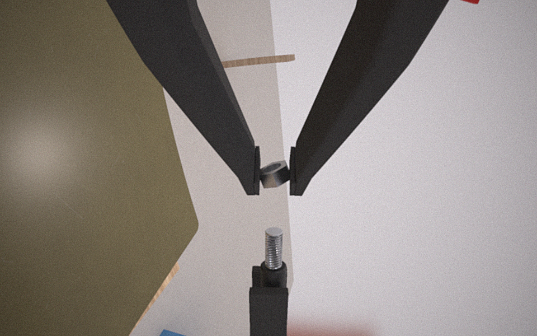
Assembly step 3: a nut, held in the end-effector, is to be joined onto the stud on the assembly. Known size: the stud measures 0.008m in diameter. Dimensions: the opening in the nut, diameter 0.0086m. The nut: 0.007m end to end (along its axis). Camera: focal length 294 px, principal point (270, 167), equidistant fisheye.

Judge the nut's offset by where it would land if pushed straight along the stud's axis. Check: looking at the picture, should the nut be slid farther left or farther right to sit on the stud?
Farther left

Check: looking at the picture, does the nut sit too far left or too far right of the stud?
Too far right

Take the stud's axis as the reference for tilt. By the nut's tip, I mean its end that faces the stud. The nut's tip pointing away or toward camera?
away

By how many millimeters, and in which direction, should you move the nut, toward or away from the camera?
11.1 mm toward the camera

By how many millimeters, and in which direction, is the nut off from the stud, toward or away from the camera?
11.1 mm away from the camera

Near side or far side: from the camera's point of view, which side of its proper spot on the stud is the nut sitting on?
Far side

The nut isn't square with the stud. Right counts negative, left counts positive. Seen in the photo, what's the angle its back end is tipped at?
21.3°
